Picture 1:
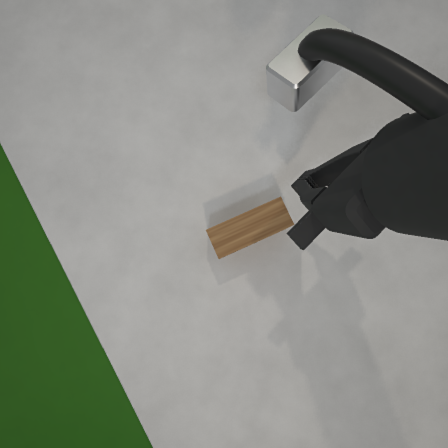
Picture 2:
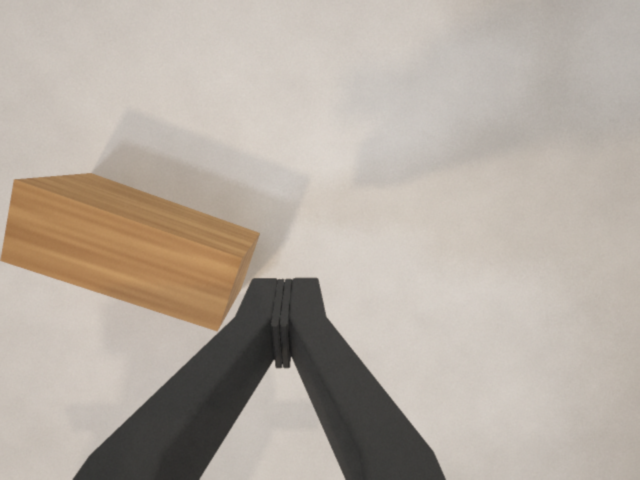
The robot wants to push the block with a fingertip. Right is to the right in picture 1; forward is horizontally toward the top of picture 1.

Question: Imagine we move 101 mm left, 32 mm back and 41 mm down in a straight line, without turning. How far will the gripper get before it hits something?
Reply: About 47 mm
